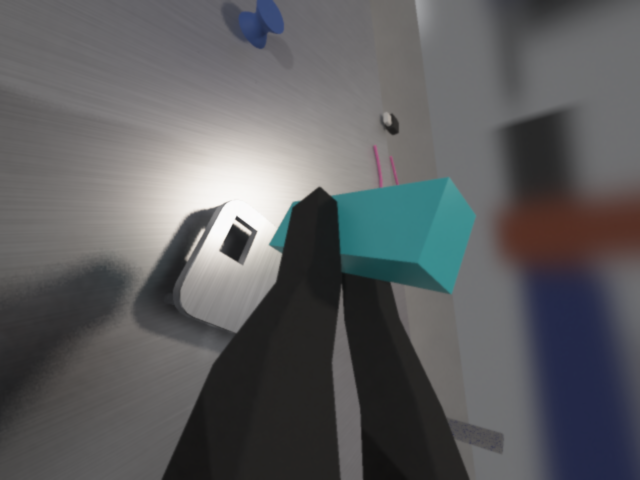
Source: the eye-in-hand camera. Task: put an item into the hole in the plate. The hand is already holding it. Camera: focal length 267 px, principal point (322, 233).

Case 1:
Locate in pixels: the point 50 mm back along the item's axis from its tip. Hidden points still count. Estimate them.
(396, 235)

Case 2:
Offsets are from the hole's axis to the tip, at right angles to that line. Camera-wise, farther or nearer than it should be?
Nearer

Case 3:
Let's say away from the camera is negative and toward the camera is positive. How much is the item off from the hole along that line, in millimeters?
+6 mm

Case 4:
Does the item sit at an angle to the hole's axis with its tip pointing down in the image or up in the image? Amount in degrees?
up, 5°

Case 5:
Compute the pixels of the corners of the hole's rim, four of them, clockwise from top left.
(236, 214), (258, 230), (243, 265), (218, 250)

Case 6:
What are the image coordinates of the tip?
(294, 232)

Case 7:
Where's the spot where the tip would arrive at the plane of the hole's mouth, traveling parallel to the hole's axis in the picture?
(230, 242)

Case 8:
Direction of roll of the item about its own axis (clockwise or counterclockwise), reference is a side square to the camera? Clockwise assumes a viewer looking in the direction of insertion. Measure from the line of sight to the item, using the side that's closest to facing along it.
clockwise

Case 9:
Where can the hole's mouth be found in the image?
(239, 240)

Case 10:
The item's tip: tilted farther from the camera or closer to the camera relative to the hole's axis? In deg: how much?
farther, 17°

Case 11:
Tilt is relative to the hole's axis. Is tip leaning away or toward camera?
away
